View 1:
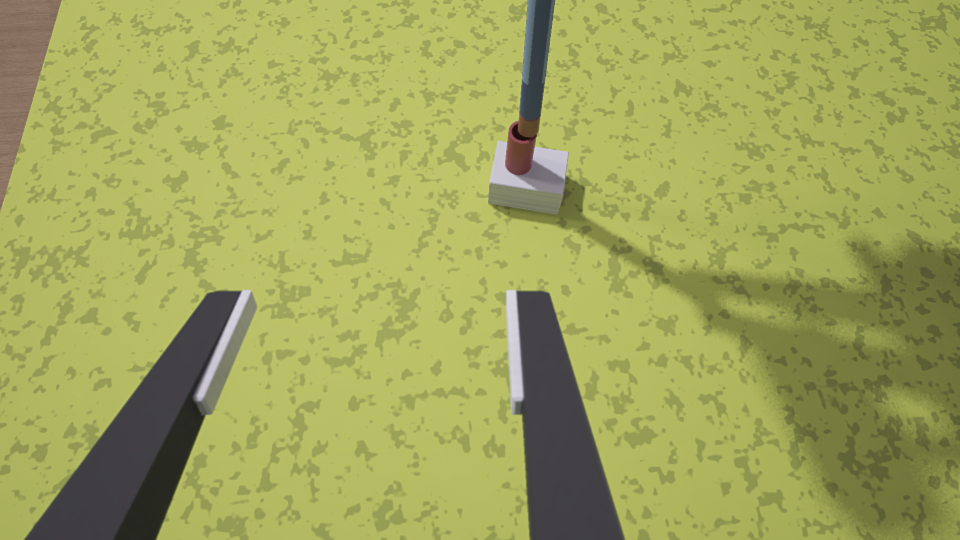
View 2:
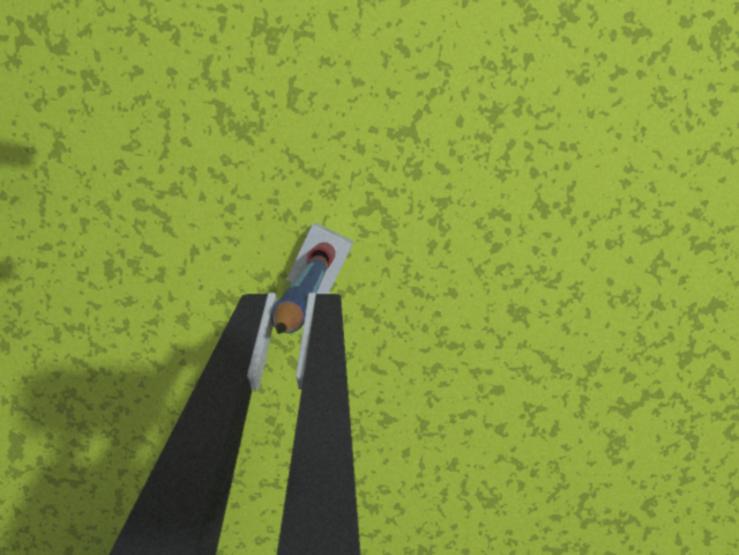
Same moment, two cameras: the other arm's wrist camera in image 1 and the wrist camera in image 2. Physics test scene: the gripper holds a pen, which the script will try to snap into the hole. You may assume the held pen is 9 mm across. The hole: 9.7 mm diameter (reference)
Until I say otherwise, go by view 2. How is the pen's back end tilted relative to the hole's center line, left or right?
Right
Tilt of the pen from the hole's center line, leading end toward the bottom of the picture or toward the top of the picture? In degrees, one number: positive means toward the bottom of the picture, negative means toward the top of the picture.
1.2
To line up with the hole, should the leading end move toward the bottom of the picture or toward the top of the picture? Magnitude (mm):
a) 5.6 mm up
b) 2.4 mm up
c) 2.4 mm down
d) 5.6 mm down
b
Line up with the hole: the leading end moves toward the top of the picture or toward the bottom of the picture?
Up
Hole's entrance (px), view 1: (522, 131)
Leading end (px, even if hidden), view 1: (528, 130)
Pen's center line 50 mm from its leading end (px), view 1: (538, 34)
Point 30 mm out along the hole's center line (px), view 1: (530, 80)
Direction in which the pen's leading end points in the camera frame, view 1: [0.01, 0.45, 0.89]
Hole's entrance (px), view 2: (319, 259)
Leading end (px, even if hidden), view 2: (318, 264)
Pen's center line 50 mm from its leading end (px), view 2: (308, 281)
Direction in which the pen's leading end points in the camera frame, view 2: [-0.04, -0.16, 0.99]
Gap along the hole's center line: 0.3 mm
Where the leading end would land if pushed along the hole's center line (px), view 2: (318, 264)
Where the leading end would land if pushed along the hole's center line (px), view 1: (528, 130)
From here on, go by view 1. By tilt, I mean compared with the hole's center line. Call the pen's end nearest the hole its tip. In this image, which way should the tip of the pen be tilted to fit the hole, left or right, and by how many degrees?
Left, 2.1 degrees
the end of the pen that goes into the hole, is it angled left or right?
right
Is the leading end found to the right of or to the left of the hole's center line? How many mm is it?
Right, 2.2 mm
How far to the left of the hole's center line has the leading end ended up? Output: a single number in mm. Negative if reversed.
-2.2
